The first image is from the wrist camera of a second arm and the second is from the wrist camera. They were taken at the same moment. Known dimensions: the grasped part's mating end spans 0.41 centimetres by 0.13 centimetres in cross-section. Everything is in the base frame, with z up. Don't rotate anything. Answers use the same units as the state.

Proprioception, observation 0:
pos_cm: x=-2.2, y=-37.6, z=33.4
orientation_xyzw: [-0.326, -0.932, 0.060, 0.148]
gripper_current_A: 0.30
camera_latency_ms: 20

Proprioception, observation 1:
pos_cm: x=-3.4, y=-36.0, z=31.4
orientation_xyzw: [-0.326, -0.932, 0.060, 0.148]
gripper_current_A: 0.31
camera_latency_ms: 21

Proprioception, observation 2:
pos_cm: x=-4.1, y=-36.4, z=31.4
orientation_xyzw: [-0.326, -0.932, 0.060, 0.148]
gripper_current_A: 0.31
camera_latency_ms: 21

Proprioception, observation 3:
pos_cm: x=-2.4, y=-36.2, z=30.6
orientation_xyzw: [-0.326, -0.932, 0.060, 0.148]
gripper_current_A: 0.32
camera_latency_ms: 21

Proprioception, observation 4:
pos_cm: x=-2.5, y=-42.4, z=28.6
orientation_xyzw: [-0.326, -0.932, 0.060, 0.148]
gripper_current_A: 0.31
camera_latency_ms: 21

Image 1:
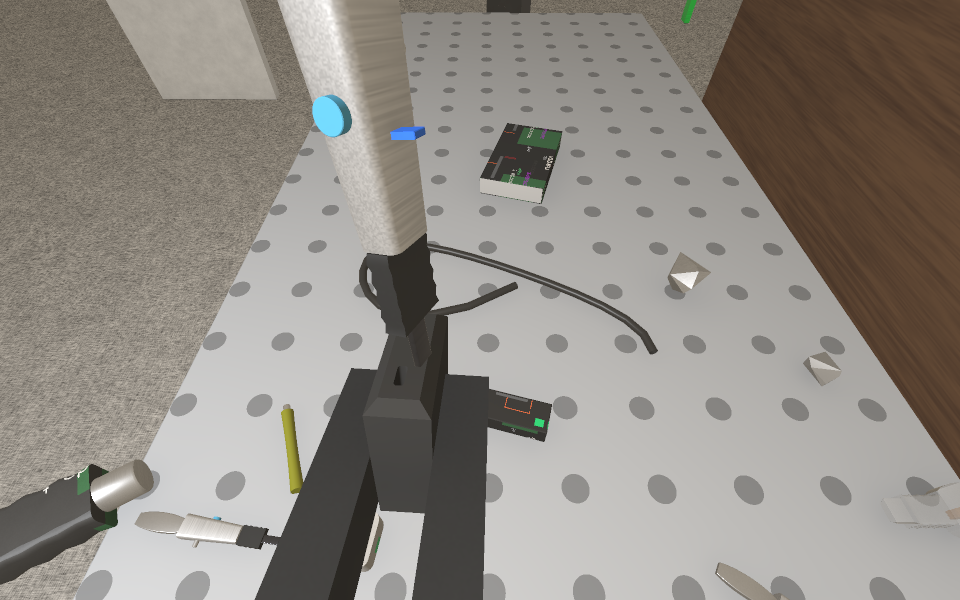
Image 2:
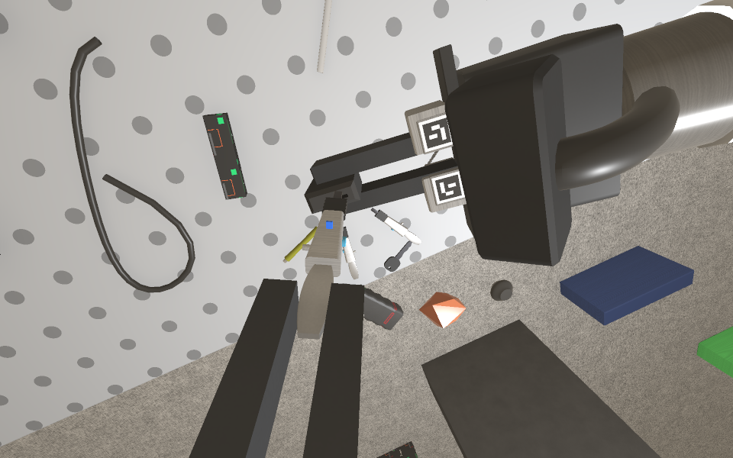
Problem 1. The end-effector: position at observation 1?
x=-3.4, y=-36.0, z=31.4
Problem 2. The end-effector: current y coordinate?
-42.4
